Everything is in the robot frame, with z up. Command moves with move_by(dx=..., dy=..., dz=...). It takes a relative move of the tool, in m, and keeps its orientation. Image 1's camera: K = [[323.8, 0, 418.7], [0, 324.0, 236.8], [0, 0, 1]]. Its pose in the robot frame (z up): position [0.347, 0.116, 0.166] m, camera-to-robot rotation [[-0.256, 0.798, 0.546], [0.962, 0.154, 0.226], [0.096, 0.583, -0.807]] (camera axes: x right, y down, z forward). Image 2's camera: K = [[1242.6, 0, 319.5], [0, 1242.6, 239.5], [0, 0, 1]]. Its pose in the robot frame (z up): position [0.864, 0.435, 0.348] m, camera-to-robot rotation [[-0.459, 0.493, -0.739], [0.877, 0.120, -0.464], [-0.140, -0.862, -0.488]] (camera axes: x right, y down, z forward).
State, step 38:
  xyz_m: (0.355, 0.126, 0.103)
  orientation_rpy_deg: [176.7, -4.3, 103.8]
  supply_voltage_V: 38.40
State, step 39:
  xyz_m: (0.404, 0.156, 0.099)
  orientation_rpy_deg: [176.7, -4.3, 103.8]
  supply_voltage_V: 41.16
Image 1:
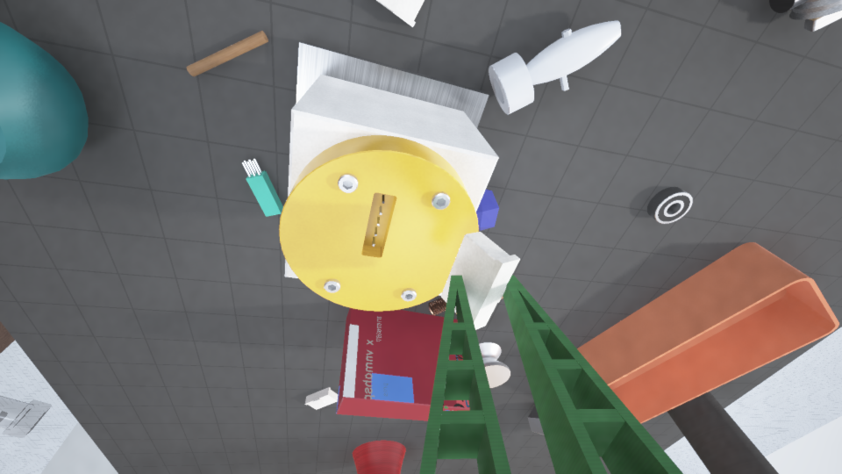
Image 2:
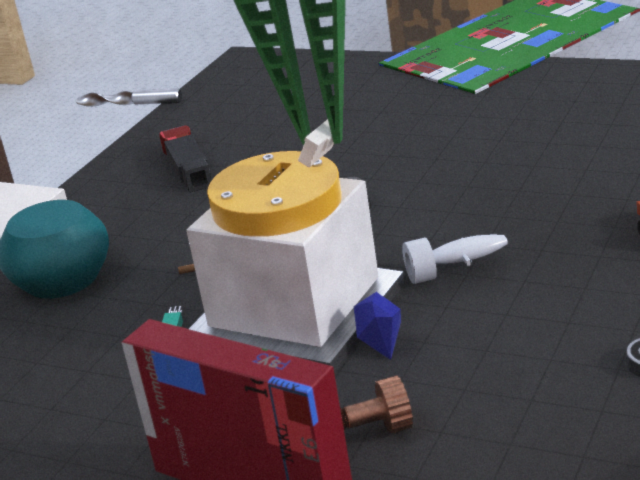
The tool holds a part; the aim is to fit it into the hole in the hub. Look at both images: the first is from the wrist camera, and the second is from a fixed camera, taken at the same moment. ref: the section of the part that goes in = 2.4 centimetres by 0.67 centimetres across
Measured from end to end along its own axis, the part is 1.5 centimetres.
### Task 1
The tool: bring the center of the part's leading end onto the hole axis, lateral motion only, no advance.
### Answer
move_by(dx=0.000, dy=-0.025, dz=0.000)
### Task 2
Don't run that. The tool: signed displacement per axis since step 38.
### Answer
(0.049, 0.030, -0.004)
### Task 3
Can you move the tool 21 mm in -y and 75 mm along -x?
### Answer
move_by(dx=-0.075, dy=-0.021, dz=0.000)
